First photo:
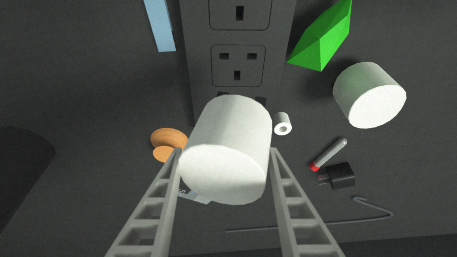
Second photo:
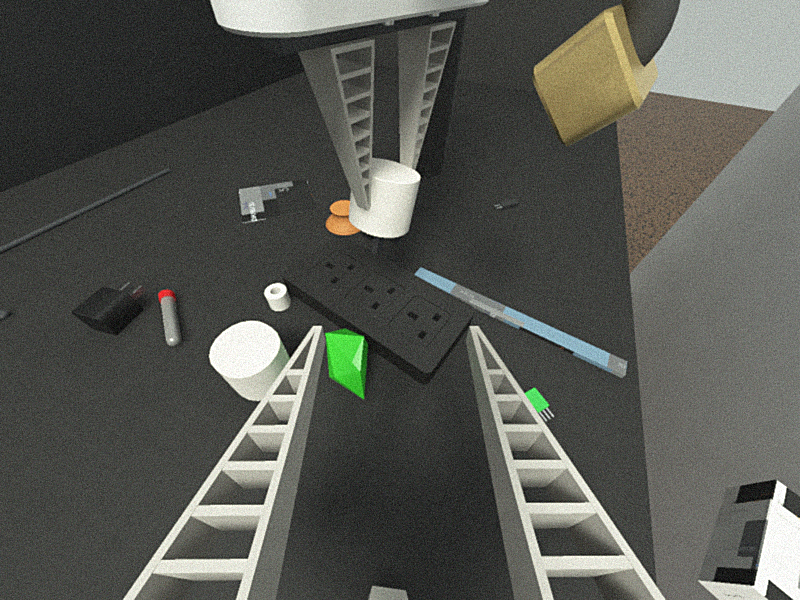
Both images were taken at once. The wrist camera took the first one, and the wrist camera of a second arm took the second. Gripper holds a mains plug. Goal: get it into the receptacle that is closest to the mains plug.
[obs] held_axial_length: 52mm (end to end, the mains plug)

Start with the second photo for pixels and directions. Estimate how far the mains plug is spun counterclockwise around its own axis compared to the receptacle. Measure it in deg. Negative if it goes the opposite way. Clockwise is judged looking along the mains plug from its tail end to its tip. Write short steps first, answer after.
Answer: Across its tip, its midline runs from (364, 235) to (388, 248)
Matched to the receptacle, that would run from (364, 235) to (388, 248)
So it's rolled about 0°
Answer: 0
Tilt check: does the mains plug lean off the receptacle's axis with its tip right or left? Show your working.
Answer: Tip at (376, 242)
50 mm back along its center line: (387, 172)
If it were straight, that would be at (374, 177)
The difference has a component of 13.1 px right
At about 1.62 px/mm, that's 13.1 / 1.62 = 8.1 mm
Its tail end leans asin(8.1 / 50) = 9° that way, so its tip points left
Answer: Left
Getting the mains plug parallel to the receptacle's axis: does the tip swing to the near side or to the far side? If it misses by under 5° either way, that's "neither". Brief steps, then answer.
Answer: If it were straight, the mains plug would be seen about 51° from end-on
It's seen about 61° from end-on
Its tail end leans 61 - 51 = 10° to the far side, so its tip points to the near side
Answer: Far side
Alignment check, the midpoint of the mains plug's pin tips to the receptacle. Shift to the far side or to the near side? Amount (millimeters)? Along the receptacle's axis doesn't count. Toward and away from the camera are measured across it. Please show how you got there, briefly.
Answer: The second photo: tip at (376, 242), receptacle at (375, 292)
The first photo: tip at (241, 109), receptacle at (237, 67)
Let g be the gap along the axis, d the offset away from the second photo's camera, and s the offset to the right in the second photo
s ≈ 1.8 mm
In the second photo it looks 37.3 mm out along the axis: 0.66 g + 0.75 d = 37.3
In the first photo it looks 0.3 mm across the axis (right is positive): -0.83 d - 0.56 s = 0.3
Solving: g = 58.3 mm, d = -1.6 mm
Answer: Far side, 1.6 mm
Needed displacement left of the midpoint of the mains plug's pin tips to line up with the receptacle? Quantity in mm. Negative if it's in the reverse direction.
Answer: +1.8
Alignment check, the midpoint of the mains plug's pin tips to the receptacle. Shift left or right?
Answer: Left
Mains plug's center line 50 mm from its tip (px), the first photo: (221, 175)
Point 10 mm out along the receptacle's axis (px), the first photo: (238, 73)
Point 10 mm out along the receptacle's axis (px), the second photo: (375, 285)
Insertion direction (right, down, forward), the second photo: [-0.04, 0.64, 0.77]
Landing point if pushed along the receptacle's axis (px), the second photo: (377, 294)
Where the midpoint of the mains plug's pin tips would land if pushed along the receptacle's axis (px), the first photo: (237, 64)
